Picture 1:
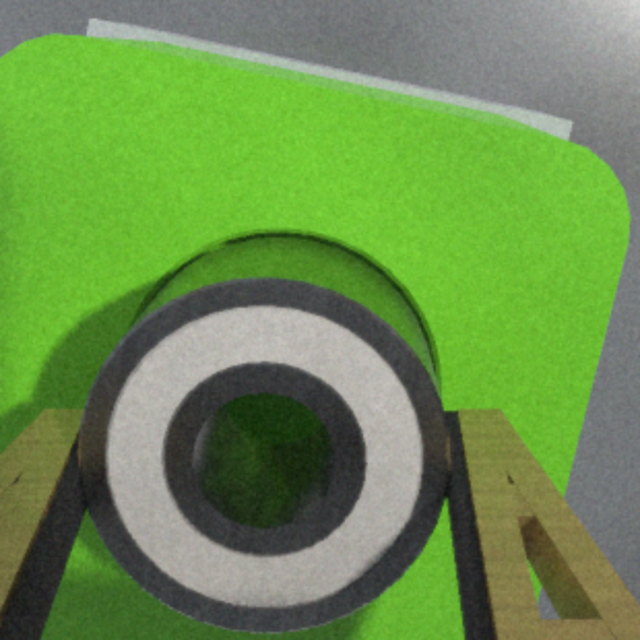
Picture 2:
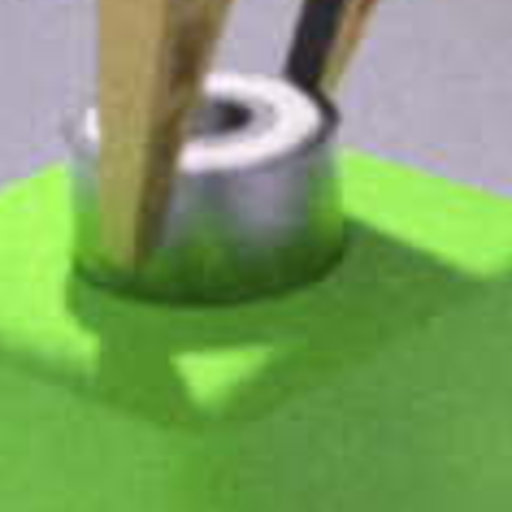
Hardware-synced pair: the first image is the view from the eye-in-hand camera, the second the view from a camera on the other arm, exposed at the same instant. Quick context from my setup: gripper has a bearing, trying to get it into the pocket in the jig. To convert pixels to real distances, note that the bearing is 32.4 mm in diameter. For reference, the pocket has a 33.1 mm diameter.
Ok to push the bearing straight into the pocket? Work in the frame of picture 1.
Yes. It's lined up and straight, so push it straight in.
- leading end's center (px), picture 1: (279,387)
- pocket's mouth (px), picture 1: (280,387)
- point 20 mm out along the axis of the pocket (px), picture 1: (259,483)
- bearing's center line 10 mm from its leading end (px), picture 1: (270,429)
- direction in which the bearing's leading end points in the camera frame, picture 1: [0.00, -0.11, 0.99]
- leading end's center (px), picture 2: (208,242)
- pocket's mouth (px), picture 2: (208,244)
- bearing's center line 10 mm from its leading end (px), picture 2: (204,165)
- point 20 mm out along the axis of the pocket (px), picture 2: (200,87)
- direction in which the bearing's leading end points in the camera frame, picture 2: [0.02, 0.85, 0.53]
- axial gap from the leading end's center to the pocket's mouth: 0.1 mm
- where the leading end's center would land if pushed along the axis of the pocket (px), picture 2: (208,244)
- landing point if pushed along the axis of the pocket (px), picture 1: (280,387)
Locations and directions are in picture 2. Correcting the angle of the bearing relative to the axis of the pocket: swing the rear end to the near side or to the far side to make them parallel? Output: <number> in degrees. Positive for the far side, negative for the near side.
0.0
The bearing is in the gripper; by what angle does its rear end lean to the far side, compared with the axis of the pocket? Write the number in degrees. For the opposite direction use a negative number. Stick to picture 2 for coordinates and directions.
0.0
